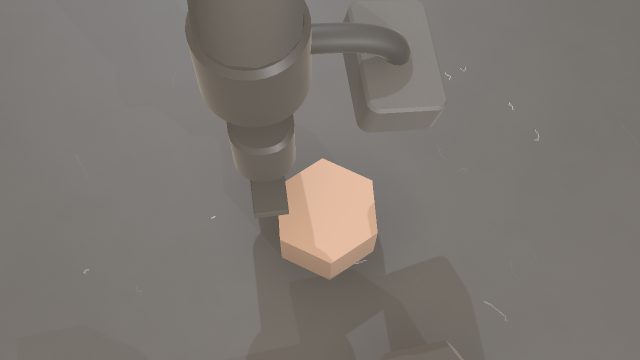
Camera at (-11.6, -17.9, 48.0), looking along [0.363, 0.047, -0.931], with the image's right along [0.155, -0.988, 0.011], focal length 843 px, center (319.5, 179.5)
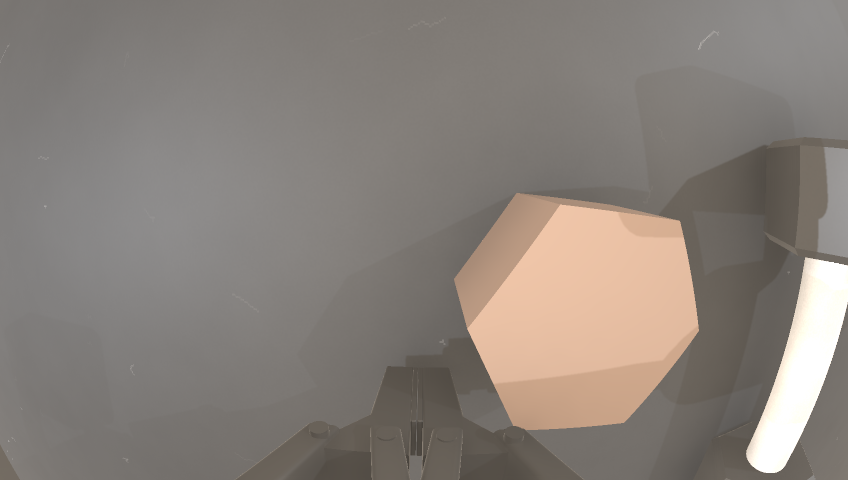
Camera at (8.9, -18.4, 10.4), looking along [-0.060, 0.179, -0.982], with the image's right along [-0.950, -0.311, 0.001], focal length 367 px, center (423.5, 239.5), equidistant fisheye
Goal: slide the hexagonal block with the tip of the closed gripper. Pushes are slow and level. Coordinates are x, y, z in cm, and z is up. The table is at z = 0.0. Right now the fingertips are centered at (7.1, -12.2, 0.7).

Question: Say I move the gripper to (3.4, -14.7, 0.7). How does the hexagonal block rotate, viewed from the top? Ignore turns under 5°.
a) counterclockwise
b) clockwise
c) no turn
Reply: a

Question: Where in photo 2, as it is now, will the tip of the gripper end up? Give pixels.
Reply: (554, 346)

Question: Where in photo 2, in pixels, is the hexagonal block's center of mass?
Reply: (574, 305)
